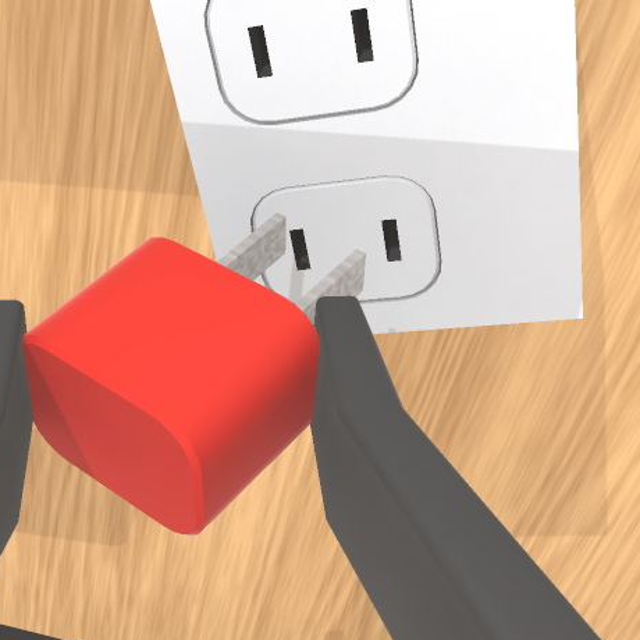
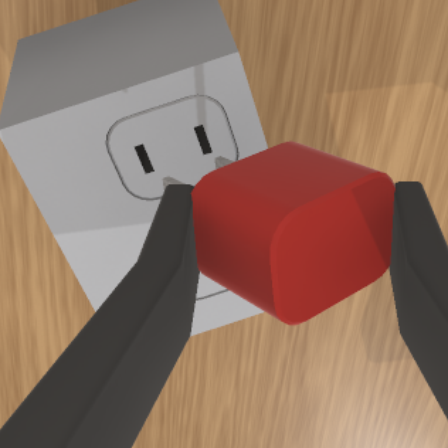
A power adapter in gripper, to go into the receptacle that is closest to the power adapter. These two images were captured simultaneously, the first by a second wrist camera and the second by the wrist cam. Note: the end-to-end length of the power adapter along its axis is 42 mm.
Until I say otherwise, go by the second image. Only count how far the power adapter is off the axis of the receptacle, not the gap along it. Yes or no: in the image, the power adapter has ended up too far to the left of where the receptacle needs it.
No
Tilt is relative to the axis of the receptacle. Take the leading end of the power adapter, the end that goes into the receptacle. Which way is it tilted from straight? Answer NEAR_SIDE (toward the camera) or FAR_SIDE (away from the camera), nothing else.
FAR_SIDE
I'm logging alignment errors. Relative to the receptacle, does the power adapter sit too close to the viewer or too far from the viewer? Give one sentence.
It sits too far from the viewer.
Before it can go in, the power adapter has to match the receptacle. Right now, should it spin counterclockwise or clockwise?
counterclockwise
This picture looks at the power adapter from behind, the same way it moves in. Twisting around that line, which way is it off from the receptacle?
Clockwise.
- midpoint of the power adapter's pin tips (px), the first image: [321, 249]
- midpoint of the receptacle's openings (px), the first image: [345, 245]
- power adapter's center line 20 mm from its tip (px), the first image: [225, 333]
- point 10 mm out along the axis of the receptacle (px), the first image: [339, 286]
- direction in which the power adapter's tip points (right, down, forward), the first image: [0.67, -0.58, 0.47]
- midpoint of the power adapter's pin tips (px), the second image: [193, 180]
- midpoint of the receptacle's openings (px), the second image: [173, 149]
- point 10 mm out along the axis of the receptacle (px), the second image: [177, 173]
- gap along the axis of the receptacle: 7.2 mm
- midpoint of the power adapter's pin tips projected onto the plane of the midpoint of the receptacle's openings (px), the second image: [189, 163]
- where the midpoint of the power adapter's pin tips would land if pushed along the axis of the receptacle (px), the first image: [326, 220]
